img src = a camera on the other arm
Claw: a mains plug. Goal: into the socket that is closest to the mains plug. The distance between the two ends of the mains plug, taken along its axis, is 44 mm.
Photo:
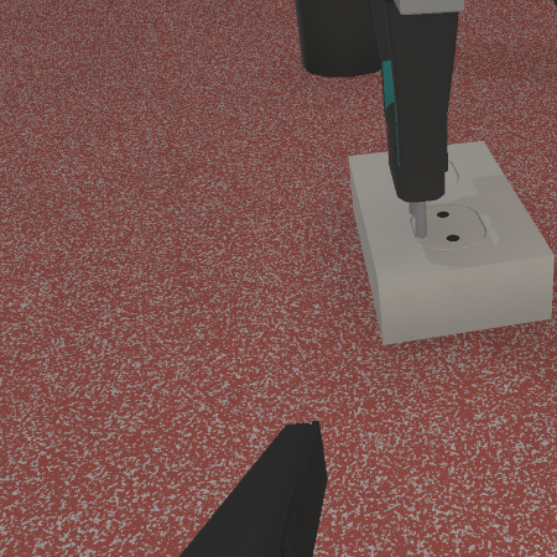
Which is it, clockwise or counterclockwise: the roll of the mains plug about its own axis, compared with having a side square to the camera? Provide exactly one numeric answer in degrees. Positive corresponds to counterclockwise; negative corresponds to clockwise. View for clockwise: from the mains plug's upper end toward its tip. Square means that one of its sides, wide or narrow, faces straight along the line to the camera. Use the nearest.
+7
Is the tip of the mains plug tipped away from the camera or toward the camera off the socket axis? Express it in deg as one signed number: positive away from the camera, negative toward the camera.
-2
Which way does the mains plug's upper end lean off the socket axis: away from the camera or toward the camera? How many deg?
away, 2°
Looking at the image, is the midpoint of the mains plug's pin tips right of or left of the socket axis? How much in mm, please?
left, 12 mm
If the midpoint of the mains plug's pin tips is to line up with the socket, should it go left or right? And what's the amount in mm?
right, 12 mm
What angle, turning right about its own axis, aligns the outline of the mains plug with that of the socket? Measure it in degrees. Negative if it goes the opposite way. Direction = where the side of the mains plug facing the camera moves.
+2
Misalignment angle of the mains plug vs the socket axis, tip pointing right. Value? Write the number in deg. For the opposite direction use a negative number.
0
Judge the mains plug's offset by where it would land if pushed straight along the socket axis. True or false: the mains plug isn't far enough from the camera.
True
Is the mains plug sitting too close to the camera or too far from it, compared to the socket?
Too close
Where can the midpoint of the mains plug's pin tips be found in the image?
(418, 224)
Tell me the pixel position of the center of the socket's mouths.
(447, 226)
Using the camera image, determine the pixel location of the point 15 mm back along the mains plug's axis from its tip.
(416, 189)
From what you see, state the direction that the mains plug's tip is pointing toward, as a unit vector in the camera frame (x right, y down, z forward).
[0.02, 0.89, 0.46]
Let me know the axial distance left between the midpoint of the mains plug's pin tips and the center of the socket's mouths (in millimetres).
4 mm
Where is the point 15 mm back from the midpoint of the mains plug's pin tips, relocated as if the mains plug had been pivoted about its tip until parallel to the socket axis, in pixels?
(416, 190)
